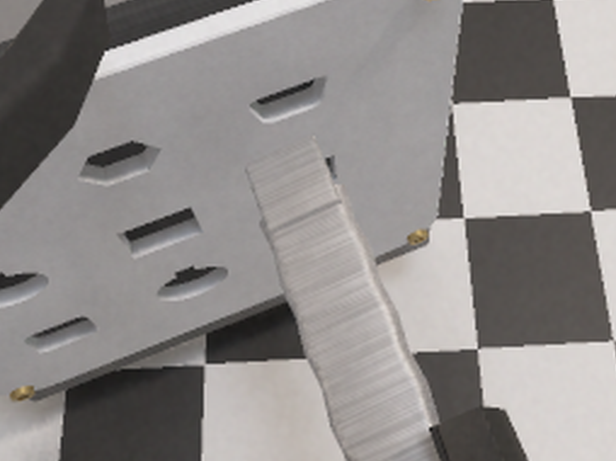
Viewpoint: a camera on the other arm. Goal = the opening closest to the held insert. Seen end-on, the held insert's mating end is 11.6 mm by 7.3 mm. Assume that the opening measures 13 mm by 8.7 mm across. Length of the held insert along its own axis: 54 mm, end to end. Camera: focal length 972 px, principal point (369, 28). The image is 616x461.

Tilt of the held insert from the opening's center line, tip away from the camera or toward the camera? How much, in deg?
away, 3 degrees

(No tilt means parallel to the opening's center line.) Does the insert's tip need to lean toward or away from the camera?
It needs to lean toward the camera.

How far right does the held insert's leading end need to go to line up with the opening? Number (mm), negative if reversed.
4

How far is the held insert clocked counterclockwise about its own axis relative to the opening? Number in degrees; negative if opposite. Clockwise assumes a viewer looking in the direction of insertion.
9

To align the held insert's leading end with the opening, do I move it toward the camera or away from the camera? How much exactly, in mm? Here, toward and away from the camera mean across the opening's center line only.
away, 4 mm

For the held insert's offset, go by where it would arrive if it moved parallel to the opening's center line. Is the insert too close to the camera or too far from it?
Too close
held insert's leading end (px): (284, 158)
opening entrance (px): (291, 102)
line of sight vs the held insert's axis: 63 degrees
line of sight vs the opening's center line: 63 degrees
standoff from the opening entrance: 11 mm
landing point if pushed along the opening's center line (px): (262, 100)
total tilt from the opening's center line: 3 degrees
